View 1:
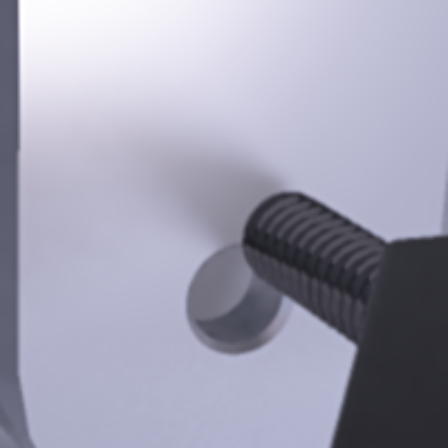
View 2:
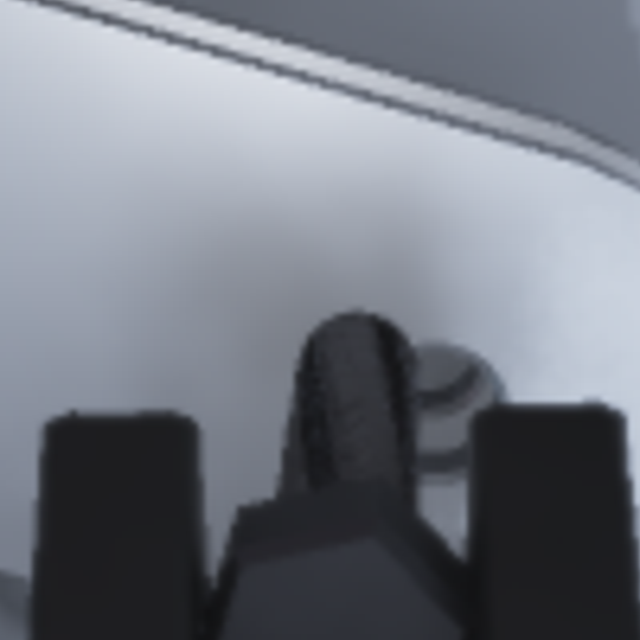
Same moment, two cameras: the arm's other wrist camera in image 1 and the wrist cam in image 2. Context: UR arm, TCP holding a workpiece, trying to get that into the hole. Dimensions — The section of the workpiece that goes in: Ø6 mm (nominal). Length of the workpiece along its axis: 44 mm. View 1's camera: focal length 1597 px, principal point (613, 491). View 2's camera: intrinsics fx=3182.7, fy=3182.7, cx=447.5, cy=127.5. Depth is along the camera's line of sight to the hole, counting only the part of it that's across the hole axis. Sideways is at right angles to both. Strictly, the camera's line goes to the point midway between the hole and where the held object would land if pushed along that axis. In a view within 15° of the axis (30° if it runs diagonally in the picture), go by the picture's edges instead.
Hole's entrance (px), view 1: (241, 299)
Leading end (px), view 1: (285, 236)
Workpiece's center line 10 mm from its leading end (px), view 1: (361, 286)
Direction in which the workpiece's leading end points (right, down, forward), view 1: [-0.58, -0.39, 0.72]
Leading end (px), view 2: (358, 367)
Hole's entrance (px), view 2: (436, 414)
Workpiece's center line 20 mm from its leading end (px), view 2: (349, 476)
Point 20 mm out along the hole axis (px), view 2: (452, 516)
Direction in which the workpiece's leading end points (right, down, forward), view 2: [-0.01, -0.16, 0.99]
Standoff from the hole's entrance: 2.0 mm
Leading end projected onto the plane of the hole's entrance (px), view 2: (357, 359)
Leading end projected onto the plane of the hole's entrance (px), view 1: (270, 226)
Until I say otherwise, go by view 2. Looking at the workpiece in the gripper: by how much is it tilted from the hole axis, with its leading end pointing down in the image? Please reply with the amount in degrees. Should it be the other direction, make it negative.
-1.5
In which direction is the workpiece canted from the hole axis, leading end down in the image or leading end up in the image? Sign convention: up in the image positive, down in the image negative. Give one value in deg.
1.5
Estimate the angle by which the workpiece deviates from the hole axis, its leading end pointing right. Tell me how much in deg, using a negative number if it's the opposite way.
1.8
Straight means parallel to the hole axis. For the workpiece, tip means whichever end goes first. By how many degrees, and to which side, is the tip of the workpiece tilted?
1.8° to the right
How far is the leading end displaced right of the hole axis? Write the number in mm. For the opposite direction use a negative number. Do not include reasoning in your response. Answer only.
-3.9
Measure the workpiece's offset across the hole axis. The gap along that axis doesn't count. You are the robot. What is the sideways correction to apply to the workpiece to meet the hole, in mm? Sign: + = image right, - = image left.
+3.9 mm
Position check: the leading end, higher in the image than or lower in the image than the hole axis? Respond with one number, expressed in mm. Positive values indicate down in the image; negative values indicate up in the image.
-2.8
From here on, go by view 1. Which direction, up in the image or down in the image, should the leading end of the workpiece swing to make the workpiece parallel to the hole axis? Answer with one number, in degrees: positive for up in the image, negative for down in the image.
-0.1
